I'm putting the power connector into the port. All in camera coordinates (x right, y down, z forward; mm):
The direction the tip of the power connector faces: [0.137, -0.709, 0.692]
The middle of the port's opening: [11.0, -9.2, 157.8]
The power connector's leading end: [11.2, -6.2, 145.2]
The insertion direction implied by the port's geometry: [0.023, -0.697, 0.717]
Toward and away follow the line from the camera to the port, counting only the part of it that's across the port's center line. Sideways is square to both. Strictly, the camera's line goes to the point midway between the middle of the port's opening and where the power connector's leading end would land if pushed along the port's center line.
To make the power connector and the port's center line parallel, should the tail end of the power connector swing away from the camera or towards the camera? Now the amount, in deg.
towards, 1°

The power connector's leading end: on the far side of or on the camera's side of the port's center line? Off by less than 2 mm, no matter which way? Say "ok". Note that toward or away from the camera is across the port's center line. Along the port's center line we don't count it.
camera's side

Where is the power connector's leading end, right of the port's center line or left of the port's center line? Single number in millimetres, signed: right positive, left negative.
1.0

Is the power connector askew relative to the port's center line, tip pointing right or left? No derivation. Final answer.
right
